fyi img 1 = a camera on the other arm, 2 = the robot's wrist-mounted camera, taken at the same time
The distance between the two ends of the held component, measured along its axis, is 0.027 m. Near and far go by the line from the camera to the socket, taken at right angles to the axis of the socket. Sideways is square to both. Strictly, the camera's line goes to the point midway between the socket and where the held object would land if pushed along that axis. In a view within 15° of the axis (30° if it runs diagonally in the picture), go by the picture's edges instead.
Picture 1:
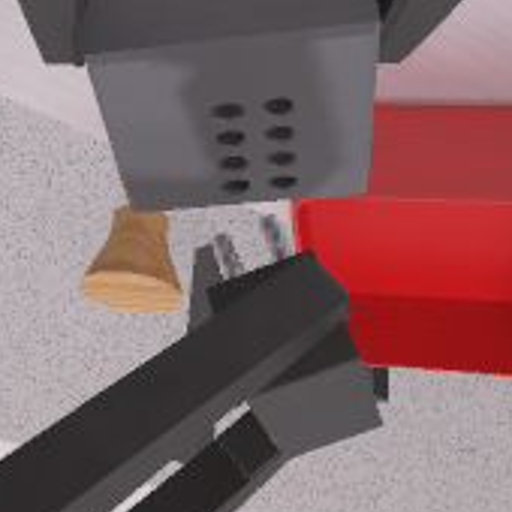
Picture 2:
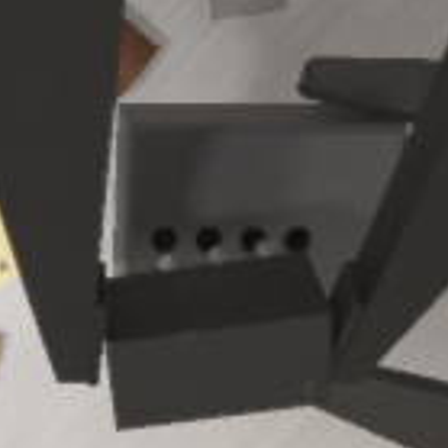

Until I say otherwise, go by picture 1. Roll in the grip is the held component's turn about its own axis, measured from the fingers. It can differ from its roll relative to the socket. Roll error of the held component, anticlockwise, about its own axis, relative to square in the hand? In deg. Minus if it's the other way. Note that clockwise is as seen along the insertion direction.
8
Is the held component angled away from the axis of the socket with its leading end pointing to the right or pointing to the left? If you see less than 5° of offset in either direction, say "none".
left
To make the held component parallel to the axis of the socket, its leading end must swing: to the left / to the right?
right
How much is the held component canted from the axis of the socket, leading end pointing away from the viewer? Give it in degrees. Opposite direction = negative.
1
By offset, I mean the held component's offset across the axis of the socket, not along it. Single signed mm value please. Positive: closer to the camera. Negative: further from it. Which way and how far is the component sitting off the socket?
-8.9
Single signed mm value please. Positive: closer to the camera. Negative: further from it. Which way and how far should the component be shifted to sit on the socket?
8.9
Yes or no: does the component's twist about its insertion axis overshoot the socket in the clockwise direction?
No
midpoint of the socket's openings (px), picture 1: (256, 150)
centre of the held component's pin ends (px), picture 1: (258, 259)
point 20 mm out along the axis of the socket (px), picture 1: (268, 258)
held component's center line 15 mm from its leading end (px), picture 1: (290, 340)
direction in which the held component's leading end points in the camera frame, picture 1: [-0.22, -0.76, 0.61]
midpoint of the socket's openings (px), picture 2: (229, 261)
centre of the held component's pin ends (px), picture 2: (194, 279)
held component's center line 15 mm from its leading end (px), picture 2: (207, 329)
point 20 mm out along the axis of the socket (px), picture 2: (250, 295)
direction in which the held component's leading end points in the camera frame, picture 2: [-0.03, -0.64, 0.77]
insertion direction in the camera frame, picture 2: [-0.01, -0.43, 0.90]
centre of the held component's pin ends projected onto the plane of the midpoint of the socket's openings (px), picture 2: (181, 253)
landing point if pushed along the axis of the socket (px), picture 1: (249, 177)
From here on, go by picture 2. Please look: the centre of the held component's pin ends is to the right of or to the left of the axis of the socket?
left
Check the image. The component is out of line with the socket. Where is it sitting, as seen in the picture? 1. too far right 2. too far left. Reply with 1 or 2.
2
